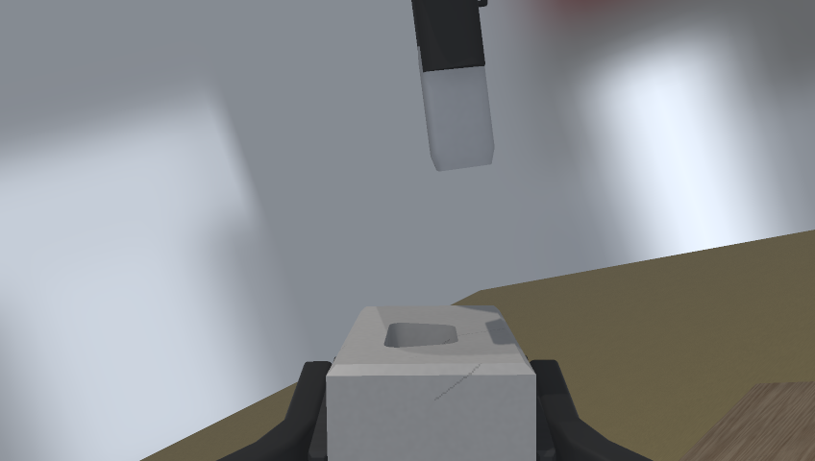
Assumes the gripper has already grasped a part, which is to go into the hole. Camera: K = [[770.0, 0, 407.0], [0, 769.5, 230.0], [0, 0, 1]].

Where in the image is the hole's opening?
(421, 333)
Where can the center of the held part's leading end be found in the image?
(463, 167)
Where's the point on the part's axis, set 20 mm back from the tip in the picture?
(442, 2)
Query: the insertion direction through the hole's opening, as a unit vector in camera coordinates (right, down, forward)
[0.01, 1.00, 0.06]
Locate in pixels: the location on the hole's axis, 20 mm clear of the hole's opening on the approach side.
(419, 182)
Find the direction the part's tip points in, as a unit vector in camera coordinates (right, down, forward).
[0.13, 0.99, 0.09]
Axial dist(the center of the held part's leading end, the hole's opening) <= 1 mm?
no
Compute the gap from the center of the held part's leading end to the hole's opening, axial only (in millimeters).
21.7 mm
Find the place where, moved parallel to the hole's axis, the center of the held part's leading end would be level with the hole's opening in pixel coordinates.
(464, 342)
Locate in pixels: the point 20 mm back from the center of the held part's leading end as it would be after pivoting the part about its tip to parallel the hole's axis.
(461, 2)
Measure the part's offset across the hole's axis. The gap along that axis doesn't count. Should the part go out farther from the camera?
Yes
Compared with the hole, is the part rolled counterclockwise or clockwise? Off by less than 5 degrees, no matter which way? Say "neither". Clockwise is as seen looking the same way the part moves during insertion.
neither
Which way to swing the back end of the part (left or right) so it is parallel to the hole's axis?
right
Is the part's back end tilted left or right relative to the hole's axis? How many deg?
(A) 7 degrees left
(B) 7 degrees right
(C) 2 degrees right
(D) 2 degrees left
A
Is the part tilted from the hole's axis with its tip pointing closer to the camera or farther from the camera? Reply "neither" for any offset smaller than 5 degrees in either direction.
neither
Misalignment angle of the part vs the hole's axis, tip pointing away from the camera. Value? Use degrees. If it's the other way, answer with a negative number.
2
